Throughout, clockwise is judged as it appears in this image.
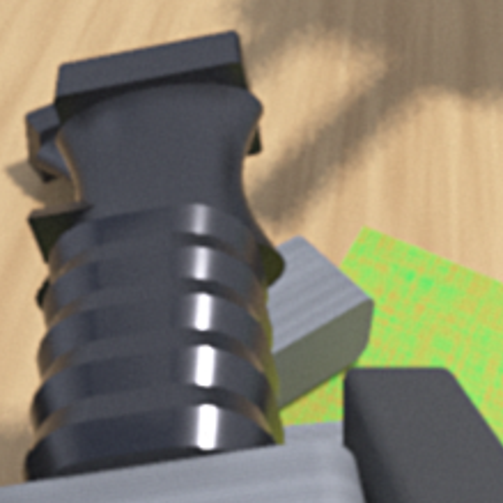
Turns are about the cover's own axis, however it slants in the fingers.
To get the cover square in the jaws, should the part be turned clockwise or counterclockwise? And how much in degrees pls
13.4° clockwise
